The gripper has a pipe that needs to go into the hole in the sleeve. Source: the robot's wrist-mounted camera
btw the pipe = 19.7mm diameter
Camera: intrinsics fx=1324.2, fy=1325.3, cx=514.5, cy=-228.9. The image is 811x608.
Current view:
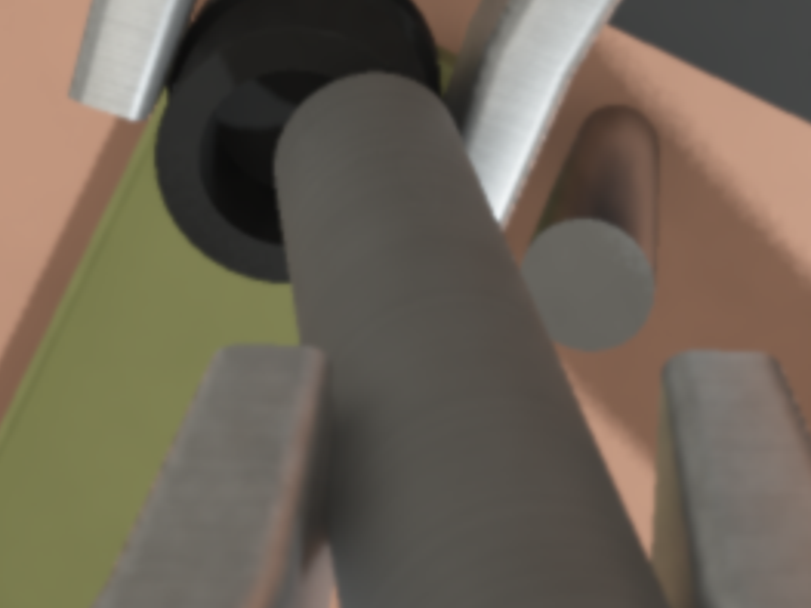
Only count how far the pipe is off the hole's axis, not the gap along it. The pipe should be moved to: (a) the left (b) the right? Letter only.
a
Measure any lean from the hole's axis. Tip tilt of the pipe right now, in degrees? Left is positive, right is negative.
+10.3°
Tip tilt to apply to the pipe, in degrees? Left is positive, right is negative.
-10.3°
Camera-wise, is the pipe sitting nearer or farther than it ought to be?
nearer
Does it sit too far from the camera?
No.
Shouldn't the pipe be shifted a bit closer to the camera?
No
